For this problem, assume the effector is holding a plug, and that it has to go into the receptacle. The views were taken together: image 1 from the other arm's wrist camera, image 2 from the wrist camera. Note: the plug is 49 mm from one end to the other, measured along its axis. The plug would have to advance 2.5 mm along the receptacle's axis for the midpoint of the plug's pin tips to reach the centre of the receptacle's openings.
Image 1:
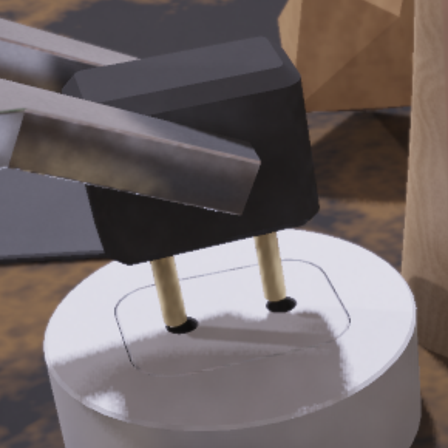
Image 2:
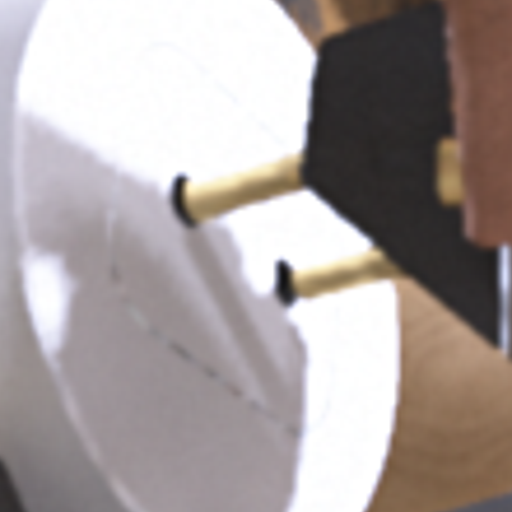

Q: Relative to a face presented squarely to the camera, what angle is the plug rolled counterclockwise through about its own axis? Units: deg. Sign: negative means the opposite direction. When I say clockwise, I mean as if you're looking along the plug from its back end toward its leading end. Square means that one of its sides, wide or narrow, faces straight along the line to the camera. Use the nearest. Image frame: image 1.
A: +7

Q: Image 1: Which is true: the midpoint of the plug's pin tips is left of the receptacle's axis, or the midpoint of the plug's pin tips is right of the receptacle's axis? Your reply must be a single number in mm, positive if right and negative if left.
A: -1

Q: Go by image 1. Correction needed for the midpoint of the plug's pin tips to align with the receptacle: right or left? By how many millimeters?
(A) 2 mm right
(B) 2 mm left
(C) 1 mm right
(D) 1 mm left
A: C

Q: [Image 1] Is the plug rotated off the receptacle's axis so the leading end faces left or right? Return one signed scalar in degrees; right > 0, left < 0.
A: +3

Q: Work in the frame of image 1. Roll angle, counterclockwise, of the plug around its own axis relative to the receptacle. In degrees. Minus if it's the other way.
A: 0

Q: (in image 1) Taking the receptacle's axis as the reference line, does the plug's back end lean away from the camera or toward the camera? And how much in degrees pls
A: Toward, 1°
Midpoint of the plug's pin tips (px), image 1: x=226, y=309
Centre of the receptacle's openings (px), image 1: x=232, y=314
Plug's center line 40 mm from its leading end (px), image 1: x=188, y=118
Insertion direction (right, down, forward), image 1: [-0.02, 0.82, 0.57]
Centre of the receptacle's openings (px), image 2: x=238, y=242
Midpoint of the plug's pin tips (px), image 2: x=250, y=245
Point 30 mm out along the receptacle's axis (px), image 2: x=490, y=179
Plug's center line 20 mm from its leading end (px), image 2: x=413, y=200
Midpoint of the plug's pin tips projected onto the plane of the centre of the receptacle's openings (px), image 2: x=230, y=250
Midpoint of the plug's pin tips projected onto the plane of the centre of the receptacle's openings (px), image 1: x=227, y=320

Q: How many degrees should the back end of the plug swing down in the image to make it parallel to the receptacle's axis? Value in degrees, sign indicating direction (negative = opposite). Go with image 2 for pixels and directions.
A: +1

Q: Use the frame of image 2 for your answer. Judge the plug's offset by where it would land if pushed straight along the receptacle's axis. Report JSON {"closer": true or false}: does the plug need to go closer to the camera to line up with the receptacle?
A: {"closer": false}

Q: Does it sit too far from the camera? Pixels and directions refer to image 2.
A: No.
